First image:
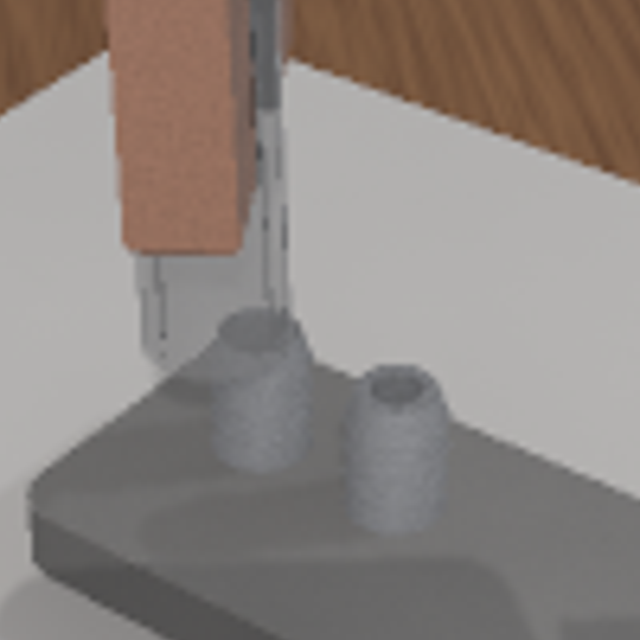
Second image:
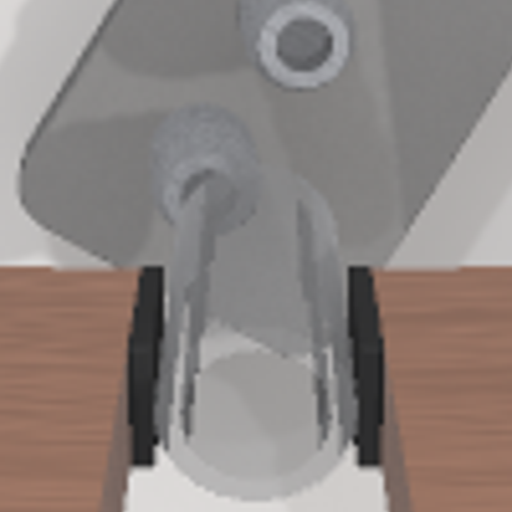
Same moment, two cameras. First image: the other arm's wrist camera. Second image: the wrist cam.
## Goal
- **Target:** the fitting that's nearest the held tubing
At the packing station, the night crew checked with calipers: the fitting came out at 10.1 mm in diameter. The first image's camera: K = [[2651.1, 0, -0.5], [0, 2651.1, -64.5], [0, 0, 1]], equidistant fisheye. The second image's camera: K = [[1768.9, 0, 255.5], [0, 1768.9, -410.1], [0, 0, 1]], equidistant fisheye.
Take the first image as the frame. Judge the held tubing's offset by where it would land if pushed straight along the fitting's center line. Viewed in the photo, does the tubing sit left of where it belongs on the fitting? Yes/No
Yes

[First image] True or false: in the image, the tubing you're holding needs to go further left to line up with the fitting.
False

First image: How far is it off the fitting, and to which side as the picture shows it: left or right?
4.1 mm to the left

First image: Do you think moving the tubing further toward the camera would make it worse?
Yes

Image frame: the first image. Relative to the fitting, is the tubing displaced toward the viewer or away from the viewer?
Toward the viewer
